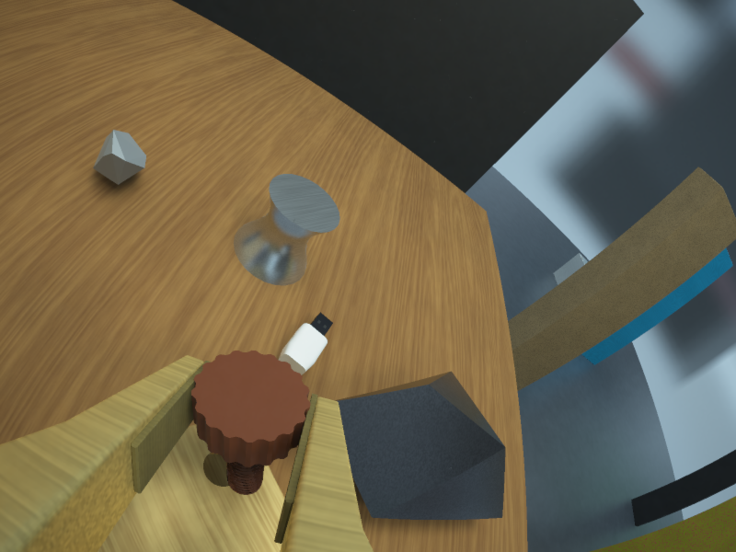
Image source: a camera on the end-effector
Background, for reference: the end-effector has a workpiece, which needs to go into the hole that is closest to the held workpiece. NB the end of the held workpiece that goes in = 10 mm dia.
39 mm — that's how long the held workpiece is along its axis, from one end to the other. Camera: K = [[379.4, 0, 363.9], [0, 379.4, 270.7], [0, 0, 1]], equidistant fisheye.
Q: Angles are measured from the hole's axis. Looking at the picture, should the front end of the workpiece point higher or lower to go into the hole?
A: higher
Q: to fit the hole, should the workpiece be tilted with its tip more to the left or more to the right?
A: left
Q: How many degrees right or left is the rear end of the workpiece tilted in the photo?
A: 18.2° left.
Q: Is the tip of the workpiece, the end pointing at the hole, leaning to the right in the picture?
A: Yes
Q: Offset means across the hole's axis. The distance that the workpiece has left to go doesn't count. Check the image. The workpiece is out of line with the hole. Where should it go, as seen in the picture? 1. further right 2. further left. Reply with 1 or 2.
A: 2
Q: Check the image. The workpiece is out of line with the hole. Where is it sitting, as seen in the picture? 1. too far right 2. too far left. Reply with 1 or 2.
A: 1
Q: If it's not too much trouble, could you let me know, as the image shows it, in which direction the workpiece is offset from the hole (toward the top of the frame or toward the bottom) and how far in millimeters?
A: Toward the bottom of the frame, 3.0 mm
